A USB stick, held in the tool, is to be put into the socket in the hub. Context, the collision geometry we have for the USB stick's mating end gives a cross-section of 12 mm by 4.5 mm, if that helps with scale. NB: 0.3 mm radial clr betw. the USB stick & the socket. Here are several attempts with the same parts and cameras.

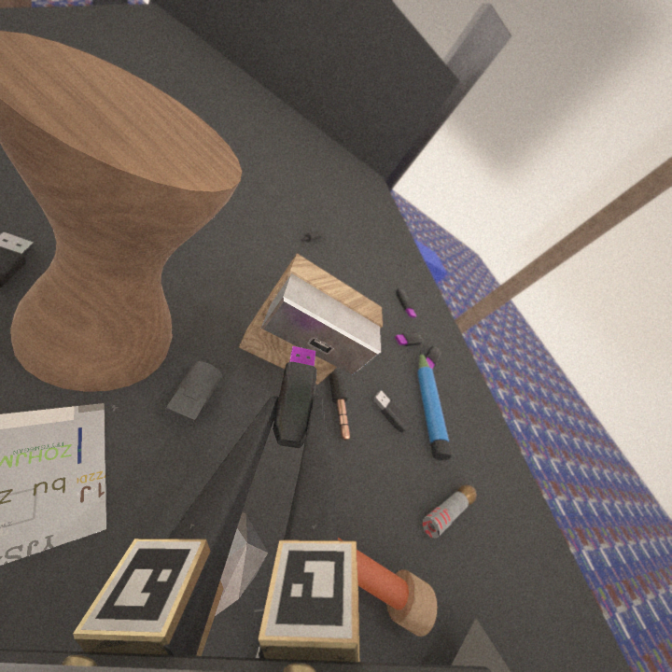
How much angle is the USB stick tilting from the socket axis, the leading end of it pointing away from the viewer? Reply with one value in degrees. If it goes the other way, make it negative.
0
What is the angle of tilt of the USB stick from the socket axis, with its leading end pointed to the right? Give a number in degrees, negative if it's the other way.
-3
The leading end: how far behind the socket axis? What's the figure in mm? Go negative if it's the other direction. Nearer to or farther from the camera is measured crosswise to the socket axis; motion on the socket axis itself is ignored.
-7.0
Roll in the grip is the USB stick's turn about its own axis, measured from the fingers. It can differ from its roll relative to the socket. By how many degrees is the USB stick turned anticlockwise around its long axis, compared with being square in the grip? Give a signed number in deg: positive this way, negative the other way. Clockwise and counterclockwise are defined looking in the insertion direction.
-20
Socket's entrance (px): [320, 345]

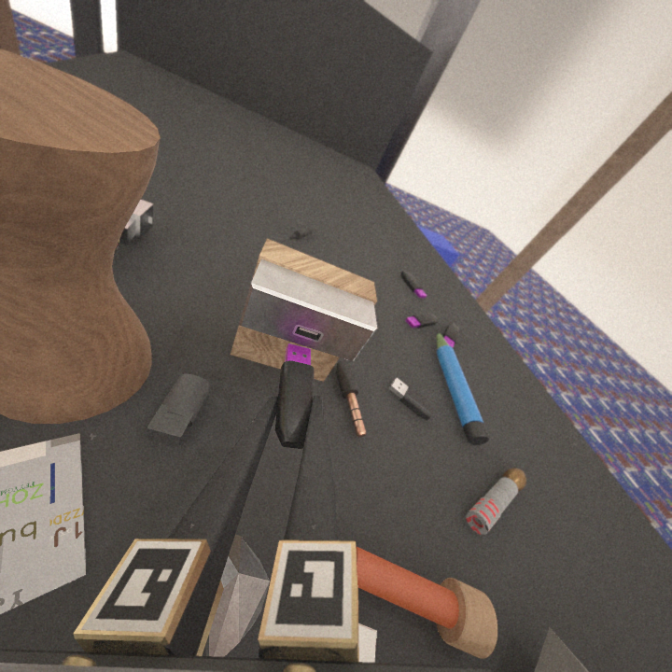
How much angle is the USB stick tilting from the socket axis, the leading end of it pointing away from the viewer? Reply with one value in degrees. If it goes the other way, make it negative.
-5
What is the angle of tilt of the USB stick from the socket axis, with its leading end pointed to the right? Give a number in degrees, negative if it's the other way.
-5
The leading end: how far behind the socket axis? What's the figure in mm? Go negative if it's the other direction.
+8.5
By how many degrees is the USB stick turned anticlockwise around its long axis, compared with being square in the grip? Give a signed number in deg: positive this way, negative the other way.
-29
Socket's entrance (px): [308, 333]

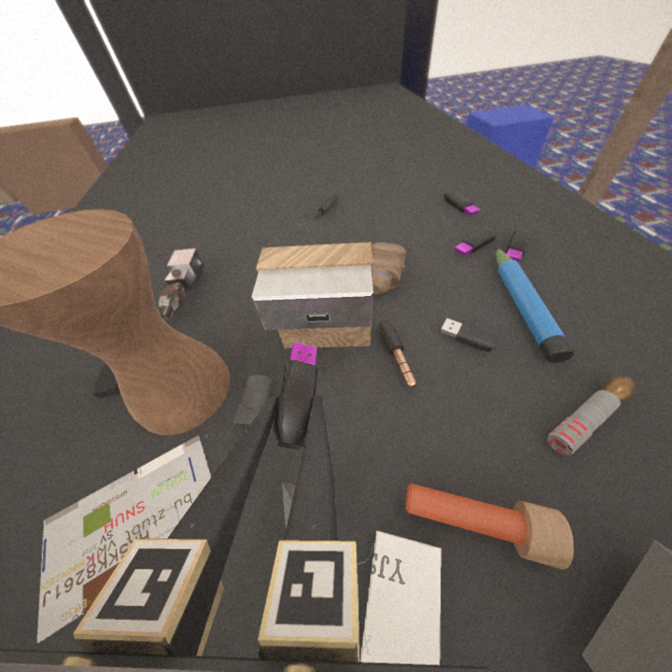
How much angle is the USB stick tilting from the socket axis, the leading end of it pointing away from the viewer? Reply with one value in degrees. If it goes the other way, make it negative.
+1
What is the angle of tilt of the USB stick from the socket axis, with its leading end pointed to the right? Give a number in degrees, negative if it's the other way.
+2
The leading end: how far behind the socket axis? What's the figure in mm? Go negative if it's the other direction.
-0.6
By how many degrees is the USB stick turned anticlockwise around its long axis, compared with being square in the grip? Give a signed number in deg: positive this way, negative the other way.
-26
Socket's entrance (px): [317, 317]

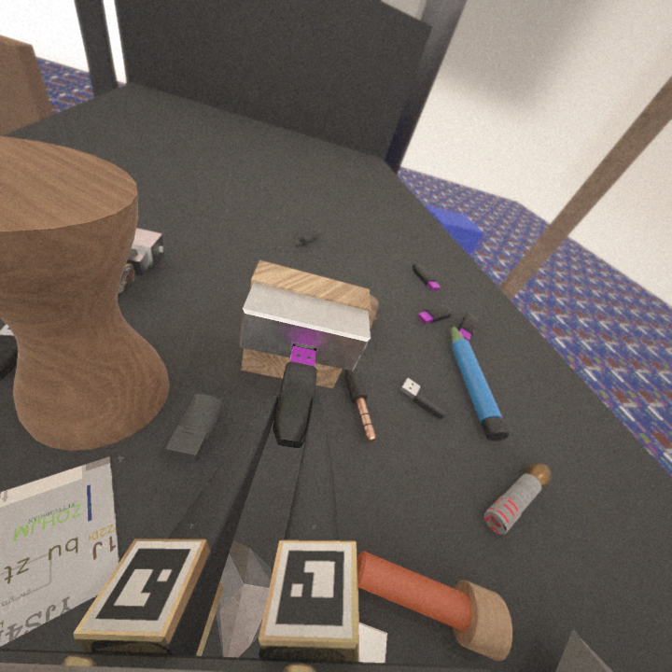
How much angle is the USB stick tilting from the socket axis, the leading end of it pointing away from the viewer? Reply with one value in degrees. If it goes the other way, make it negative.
0
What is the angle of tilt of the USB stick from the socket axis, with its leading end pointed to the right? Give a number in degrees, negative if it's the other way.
0
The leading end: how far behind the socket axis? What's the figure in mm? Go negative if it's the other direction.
-0.1
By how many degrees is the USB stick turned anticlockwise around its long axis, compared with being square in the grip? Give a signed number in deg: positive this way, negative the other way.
-20
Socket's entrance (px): [304, 349]

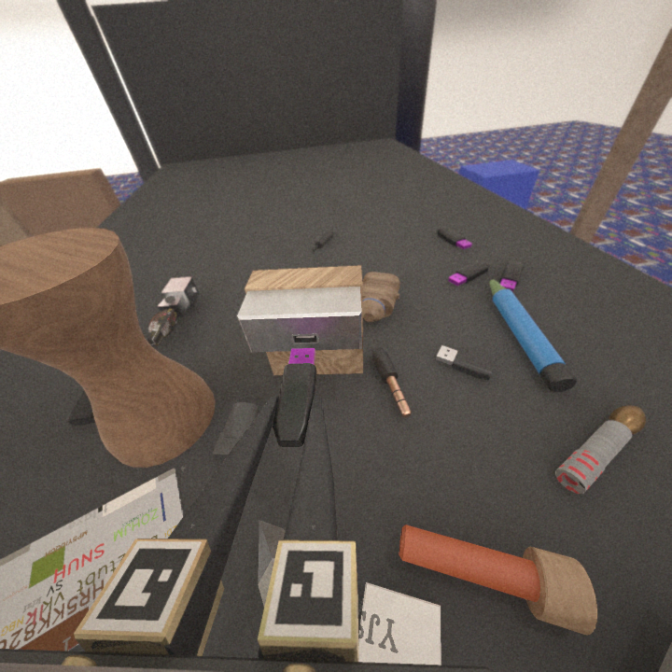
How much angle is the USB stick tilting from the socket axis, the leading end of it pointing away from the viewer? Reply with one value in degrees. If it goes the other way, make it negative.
0
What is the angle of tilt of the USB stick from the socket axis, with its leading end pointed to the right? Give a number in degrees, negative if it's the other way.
0
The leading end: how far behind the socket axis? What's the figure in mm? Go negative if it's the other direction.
0.0
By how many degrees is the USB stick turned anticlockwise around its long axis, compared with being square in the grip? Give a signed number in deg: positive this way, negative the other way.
0
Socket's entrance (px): [305, 339]

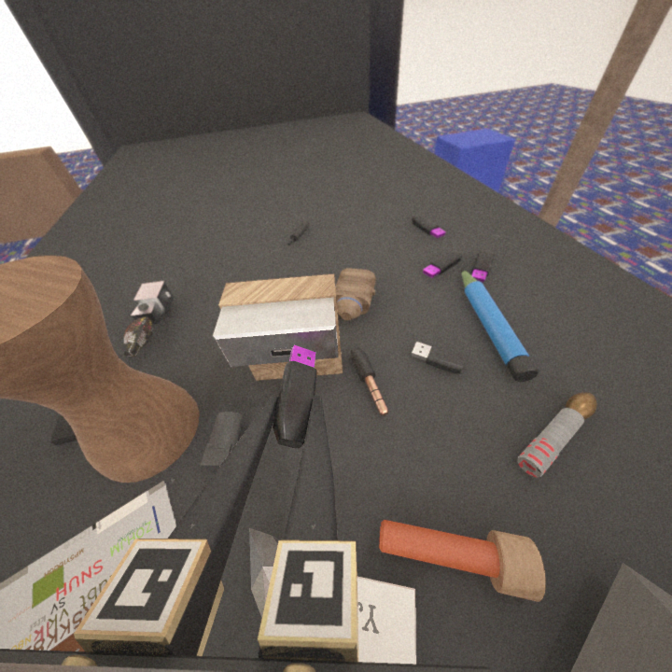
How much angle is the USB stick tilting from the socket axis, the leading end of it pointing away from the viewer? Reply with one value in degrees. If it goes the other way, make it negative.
+4
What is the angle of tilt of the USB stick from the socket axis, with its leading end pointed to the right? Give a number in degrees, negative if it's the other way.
+5
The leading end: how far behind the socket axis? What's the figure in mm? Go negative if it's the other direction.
-10.6
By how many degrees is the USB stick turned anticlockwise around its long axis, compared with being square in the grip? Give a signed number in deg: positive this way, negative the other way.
-30
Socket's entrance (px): [282, 352]

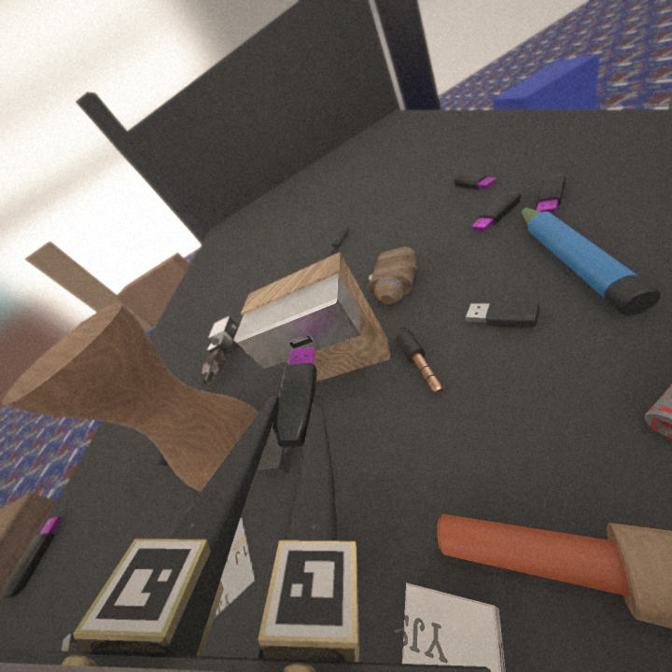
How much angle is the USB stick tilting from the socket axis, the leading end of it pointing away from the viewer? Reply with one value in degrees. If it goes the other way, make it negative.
0
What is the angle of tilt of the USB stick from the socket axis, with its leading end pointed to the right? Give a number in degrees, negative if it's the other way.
0
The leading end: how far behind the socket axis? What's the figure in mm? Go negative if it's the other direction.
-1.5
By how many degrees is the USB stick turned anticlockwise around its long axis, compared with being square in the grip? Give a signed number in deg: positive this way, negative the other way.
+7
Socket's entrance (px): [301, 342]

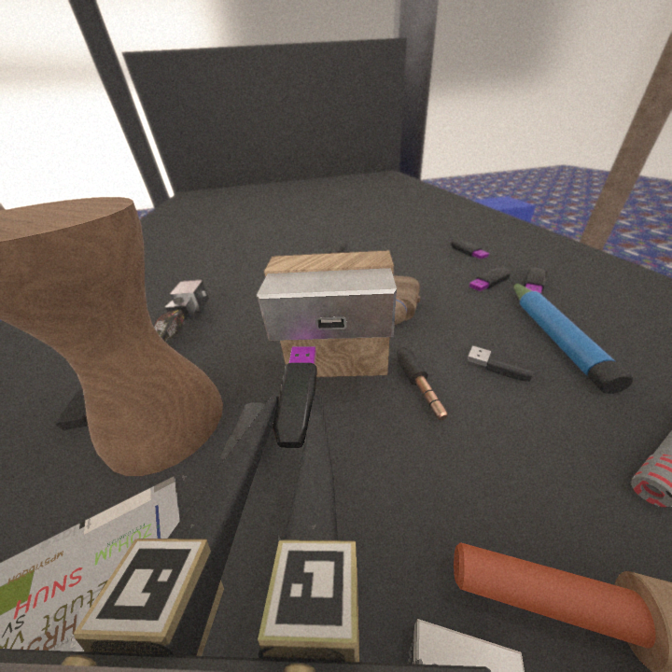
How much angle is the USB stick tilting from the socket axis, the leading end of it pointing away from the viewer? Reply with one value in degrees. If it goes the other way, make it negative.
-9
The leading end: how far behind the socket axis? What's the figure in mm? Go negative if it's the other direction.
+17.8
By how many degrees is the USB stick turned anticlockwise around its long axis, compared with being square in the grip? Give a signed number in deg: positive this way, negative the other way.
0
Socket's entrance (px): [331, 323]
